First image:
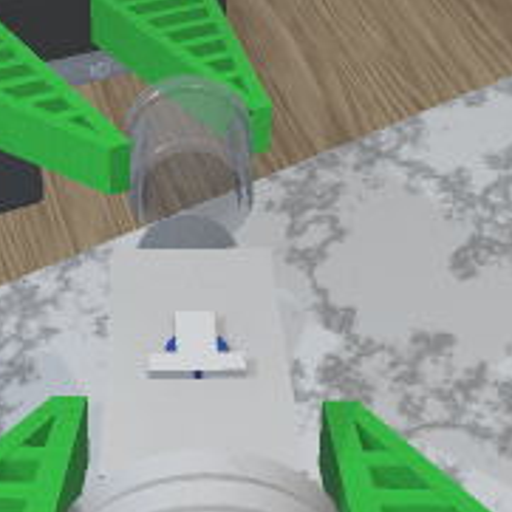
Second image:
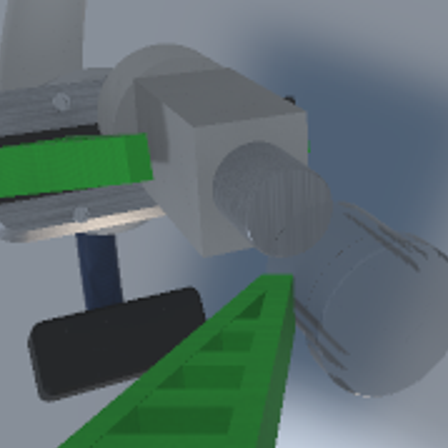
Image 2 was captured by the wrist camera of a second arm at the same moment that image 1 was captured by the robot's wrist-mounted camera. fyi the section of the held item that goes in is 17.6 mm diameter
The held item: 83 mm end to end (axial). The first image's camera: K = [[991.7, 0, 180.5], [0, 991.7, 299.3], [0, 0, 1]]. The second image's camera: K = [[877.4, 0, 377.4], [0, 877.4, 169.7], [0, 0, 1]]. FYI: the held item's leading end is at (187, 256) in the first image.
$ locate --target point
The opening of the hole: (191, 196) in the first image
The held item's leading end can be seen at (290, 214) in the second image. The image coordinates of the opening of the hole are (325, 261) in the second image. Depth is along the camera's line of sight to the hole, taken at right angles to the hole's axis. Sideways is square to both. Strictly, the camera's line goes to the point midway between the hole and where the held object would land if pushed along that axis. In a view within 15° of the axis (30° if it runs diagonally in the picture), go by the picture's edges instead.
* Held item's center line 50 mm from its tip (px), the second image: (203, 141)
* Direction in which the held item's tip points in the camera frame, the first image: [-0.02, -0.60, 0.80]
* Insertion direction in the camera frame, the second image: [0.48, 0.29, -0.83]
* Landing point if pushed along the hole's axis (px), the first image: (185, 218)
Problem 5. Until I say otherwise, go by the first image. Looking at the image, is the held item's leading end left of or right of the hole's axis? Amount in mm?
Left, 1.4 mm
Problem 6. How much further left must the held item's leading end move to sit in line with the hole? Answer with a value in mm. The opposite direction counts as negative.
-1.4
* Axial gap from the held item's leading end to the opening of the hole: 12.0 mm
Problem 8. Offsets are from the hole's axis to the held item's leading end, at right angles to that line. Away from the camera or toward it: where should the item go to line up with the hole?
Toward it
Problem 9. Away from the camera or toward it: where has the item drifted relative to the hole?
Away from it
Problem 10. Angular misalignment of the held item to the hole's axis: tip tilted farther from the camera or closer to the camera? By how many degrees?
0.0°
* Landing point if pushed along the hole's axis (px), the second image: (319, 237)
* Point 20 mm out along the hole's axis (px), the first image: (195, 260)
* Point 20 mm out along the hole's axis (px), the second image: (280, 221)
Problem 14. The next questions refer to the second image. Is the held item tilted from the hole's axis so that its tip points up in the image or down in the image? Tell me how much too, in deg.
0.0°
